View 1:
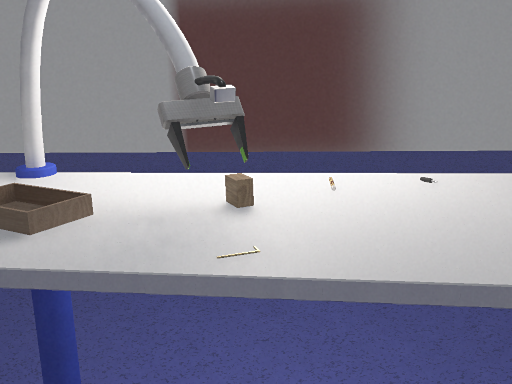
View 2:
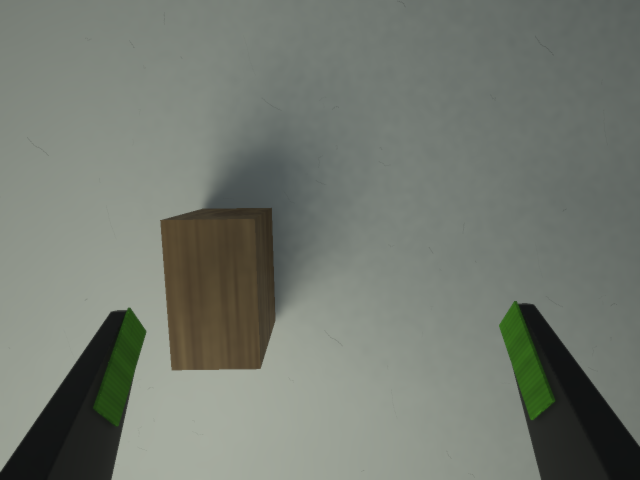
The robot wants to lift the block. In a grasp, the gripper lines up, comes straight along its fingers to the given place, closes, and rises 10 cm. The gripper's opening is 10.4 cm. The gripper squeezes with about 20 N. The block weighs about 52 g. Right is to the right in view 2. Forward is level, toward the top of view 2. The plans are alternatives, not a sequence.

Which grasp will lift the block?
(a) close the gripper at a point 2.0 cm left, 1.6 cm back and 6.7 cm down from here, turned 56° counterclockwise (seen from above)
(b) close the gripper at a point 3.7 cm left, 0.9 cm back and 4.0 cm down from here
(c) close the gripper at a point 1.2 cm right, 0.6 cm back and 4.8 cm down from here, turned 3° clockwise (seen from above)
(b)

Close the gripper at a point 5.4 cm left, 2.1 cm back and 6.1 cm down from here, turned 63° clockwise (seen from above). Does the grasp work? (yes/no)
no

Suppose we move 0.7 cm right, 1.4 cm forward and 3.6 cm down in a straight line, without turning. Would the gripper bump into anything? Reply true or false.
true

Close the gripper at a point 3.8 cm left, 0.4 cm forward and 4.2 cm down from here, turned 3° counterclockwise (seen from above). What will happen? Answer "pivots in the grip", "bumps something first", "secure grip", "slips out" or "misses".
secure grip

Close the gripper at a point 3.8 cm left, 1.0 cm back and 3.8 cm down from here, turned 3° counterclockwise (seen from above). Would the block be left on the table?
No
